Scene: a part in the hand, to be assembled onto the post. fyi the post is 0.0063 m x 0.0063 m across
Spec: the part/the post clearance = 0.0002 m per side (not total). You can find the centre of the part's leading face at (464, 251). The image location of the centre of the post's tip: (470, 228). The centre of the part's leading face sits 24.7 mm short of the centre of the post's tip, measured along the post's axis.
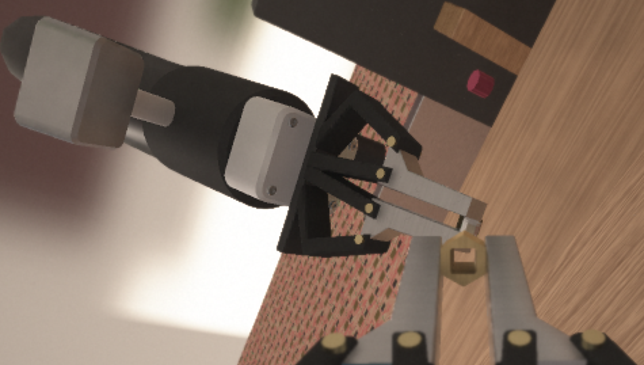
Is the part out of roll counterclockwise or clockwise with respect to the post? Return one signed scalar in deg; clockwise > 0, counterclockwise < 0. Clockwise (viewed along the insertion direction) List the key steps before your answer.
Across its leading end, its midline runs from (446, 251) to (483, 251)
Matched to the post, that would run from (447, 245) to (482, 257)
So it's rolled about 19° counterclockwise
So: -19
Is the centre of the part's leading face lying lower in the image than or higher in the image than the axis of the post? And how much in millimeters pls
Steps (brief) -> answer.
Leading end at (464, 251), post at (470, 228)
Gap along the axis ≈ 24.7 mm
Pushed straight on, it lands at (464, 245)
Its miss has a component of 17.1 px toward the bottom of the picture
Scale that way ≈ 2.74 px/mm
Offset = 17.1 / 2.74 = 6.2 mm
So: 6.2 mm lower
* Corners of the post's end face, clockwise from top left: (466, 219), (479, 224), (474, 237), (461, 233)
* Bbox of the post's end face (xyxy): [461, 219, 479, 237]
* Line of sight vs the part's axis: 5°
